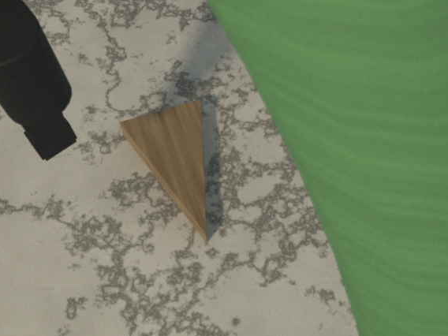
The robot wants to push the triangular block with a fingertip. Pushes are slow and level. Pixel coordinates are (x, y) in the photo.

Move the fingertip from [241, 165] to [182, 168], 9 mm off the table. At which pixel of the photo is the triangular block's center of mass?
[175, 154]

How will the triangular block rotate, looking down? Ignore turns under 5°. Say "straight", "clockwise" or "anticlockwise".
clockwise
